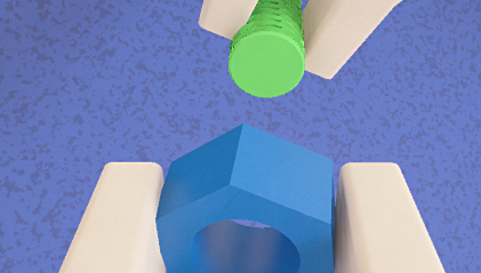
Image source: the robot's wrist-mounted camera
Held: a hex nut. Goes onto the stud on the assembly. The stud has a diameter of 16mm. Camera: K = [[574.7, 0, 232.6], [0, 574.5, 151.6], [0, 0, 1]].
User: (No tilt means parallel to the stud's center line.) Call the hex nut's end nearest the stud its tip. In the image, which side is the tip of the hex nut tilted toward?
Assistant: Right
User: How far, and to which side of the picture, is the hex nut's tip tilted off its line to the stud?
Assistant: 5° to the right
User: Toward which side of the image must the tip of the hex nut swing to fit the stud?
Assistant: Left
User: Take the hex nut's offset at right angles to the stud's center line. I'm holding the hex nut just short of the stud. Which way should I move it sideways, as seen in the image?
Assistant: Right.
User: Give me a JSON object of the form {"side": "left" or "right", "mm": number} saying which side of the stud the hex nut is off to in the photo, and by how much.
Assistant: {"side": "left", "mm": 1}
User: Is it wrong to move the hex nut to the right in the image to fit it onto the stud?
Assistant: No
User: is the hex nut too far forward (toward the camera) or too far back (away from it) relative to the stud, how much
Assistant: too far back, 5 mm
